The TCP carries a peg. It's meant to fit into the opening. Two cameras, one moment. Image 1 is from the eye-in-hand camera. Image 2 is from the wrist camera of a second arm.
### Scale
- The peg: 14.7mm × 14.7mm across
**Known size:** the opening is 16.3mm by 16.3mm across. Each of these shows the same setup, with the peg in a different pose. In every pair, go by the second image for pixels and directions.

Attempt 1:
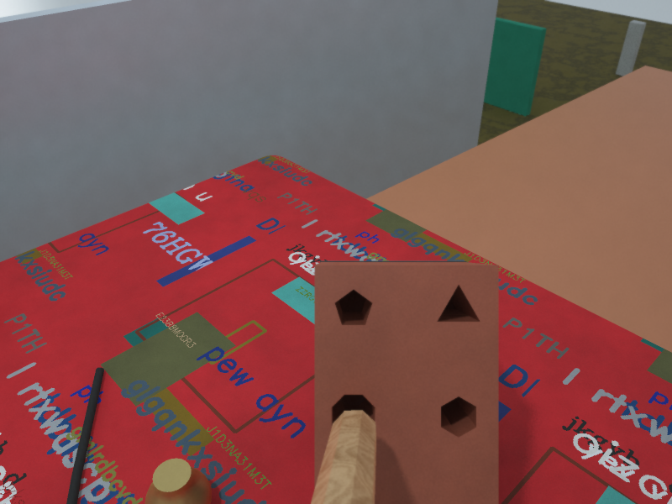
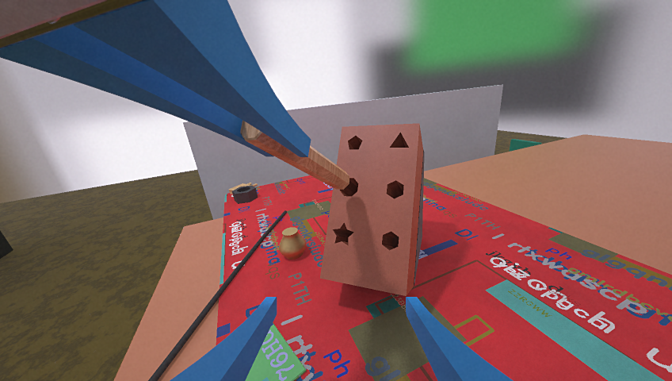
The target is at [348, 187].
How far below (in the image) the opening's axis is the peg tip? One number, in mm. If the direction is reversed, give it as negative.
-0.4
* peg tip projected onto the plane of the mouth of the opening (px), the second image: [349, 186]

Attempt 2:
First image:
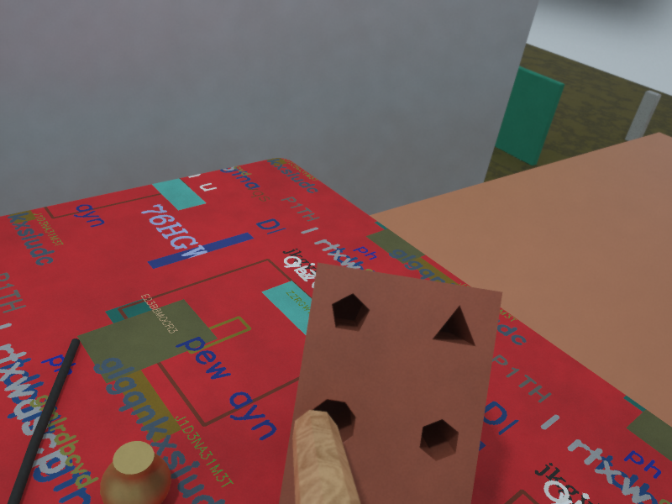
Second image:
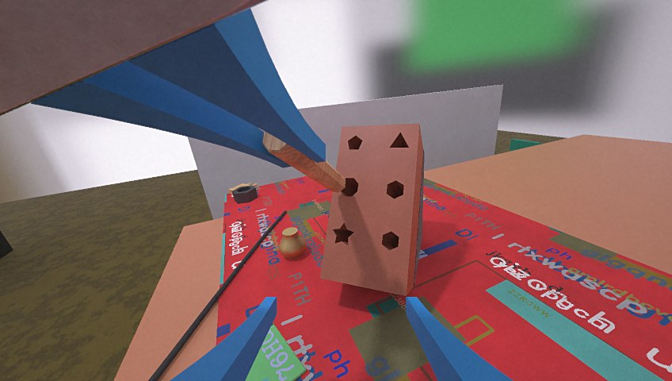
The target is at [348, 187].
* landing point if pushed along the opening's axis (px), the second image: [342, 187]

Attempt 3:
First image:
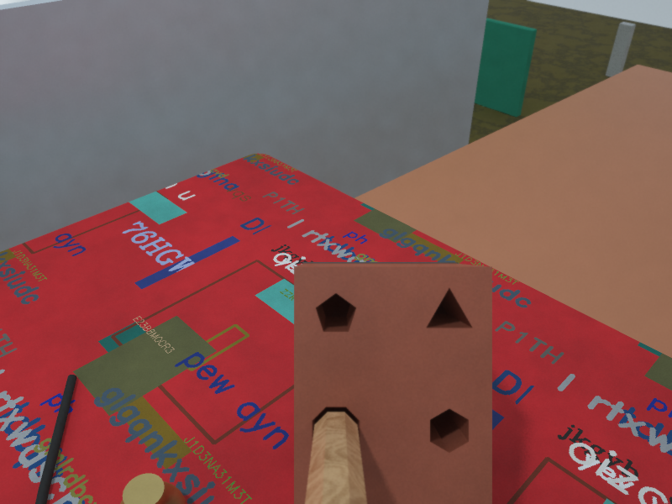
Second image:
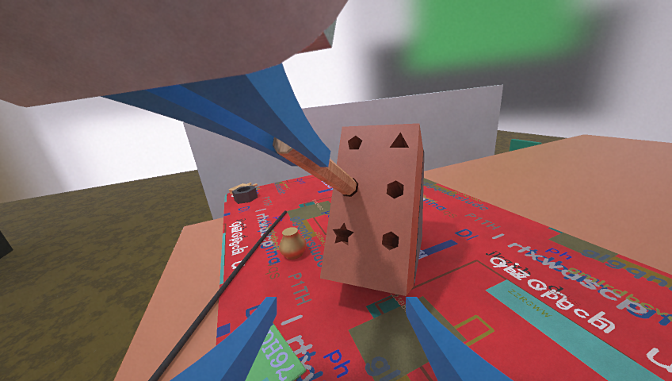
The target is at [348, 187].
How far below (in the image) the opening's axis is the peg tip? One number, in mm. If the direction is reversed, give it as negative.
0.0
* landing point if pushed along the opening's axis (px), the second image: [348, 187]

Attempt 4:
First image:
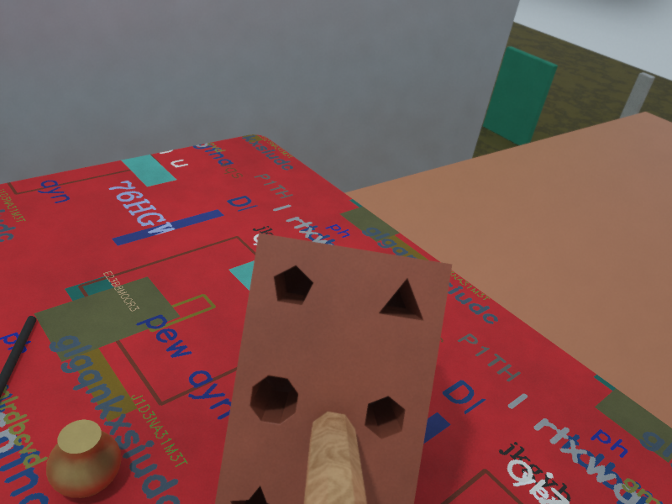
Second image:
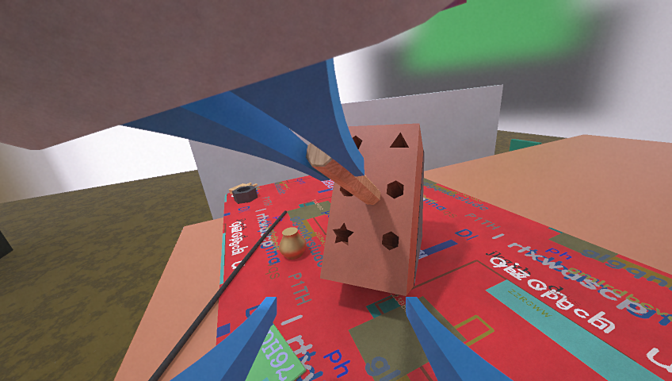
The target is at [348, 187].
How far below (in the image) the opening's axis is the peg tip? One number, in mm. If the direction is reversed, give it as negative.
10.3
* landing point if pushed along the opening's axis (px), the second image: [372, 196]

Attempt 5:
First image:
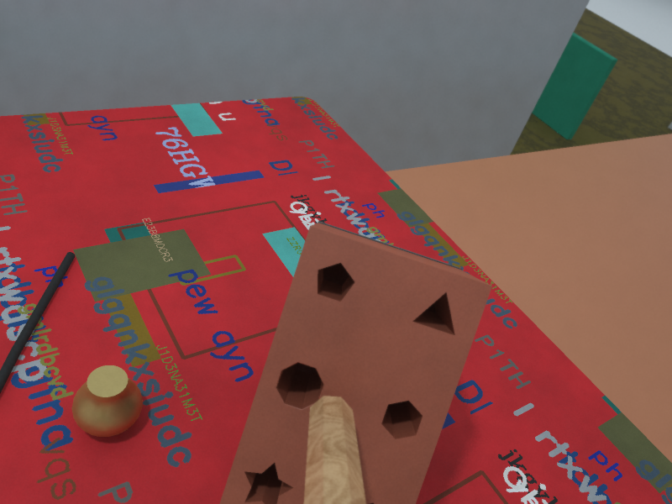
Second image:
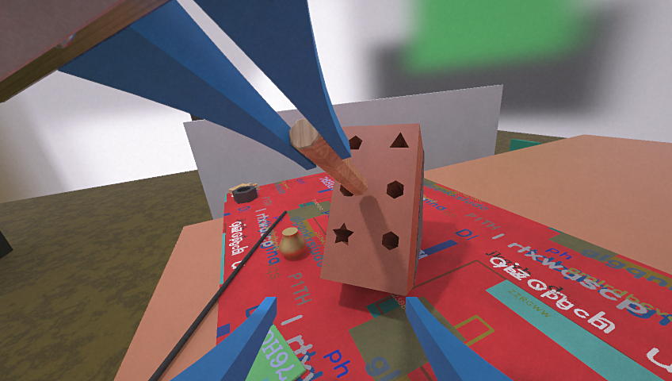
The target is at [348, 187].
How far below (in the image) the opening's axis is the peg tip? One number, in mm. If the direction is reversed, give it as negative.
4.2
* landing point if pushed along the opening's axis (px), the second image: [363, 190]

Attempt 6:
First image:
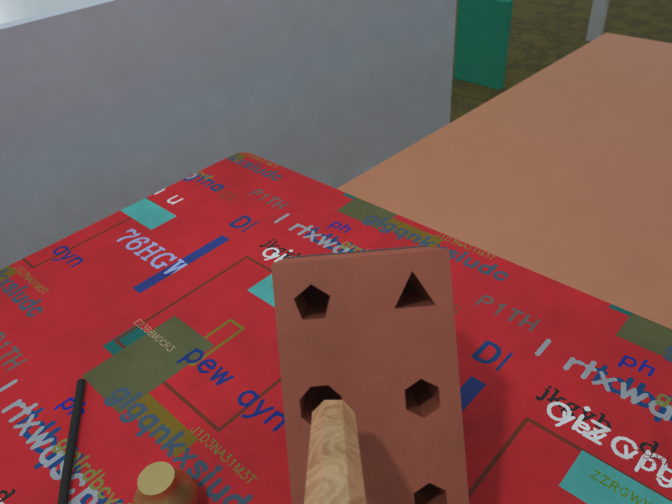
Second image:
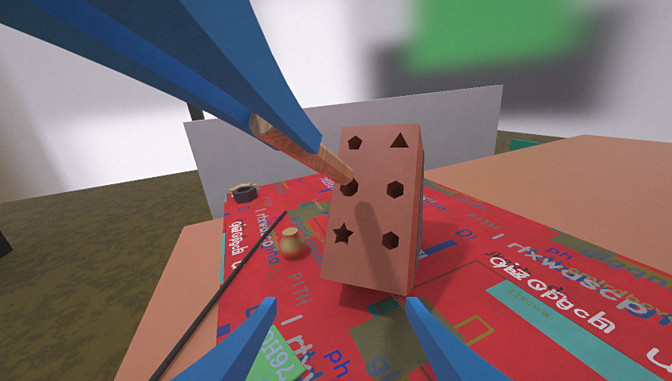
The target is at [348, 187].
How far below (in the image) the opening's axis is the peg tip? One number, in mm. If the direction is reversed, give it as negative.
-1.9
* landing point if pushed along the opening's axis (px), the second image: [354, 184]
